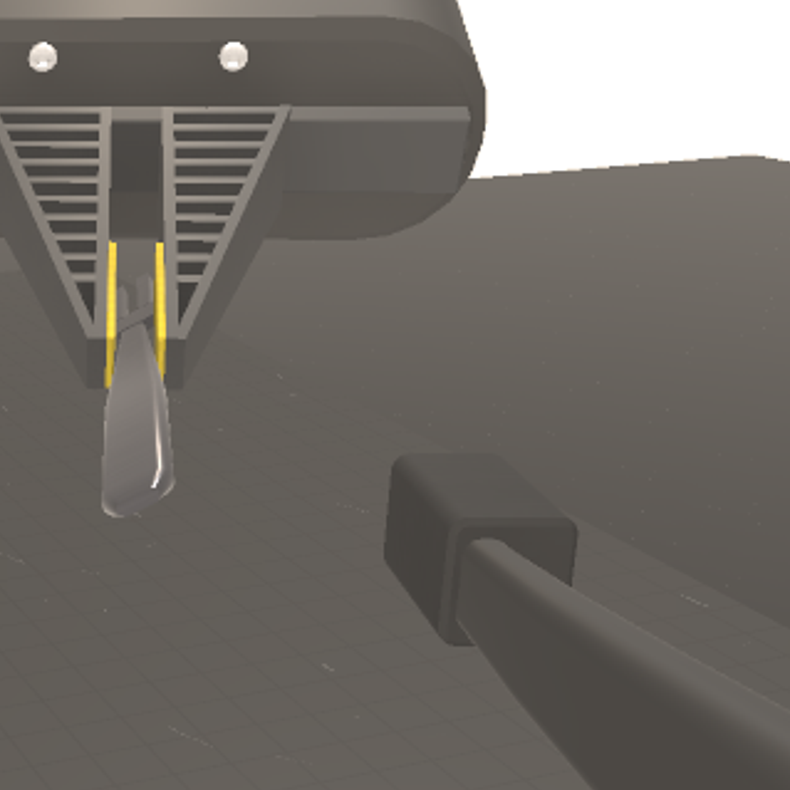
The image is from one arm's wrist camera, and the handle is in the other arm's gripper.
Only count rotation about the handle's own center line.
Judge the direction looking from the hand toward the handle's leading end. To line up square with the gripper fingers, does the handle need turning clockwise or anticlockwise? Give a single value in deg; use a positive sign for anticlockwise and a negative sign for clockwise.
29
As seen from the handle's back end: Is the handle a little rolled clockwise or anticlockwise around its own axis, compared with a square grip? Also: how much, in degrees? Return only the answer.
Clockwise, 29°
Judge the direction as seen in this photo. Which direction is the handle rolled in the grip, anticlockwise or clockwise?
Anticlockwise
